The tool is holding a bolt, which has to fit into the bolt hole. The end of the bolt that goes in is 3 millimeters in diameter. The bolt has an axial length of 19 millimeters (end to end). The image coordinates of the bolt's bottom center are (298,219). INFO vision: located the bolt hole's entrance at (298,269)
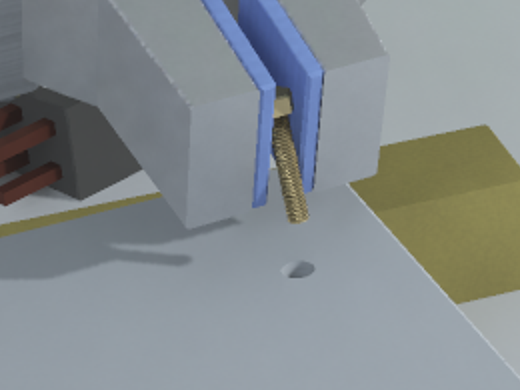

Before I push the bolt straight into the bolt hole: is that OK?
No. Swing the bolt's upper end 5° right and 6° closer to the camera, pivoting on its bottom. Shift the bolt 1 mm left. Then slide it straight in.

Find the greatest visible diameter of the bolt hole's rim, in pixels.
34 px

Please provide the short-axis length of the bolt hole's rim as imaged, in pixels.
17 px

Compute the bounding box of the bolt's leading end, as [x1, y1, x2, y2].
[287, 214, 309, 224]

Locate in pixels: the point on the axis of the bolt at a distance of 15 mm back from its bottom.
(277,117)

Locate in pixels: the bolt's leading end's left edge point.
(287,221)

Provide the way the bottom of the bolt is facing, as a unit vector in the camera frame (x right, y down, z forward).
[0.09, 0.88, 0.46]

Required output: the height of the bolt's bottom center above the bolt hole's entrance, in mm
8 mm

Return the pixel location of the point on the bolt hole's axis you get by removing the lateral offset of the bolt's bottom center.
(293,218)

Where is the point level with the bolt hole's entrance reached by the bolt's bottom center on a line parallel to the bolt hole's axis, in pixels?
(303,270)
